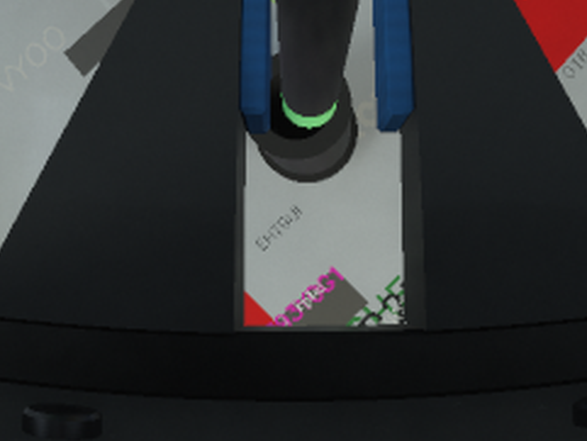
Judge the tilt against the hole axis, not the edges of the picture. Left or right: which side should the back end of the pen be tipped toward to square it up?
Left
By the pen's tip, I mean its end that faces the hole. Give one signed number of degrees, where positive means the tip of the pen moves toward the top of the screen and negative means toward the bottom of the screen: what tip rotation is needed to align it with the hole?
4
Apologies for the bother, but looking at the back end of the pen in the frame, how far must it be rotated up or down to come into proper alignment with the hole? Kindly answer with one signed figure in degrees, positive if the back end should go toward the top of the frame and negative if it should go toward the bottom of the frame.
-4°
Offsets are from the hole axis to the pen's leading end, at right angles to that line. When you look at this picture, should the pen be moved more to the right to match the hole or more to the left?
left
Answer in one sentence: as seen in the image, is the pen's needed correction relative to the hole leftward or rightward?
Its needed correction is leftward.
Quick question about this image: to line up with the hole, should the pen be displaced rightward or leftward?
It should be displaced leftward.
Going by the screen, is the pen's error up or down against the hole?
The error is down on the screen.
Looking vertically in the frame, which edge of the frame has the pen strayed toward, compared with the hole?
The bottom edge
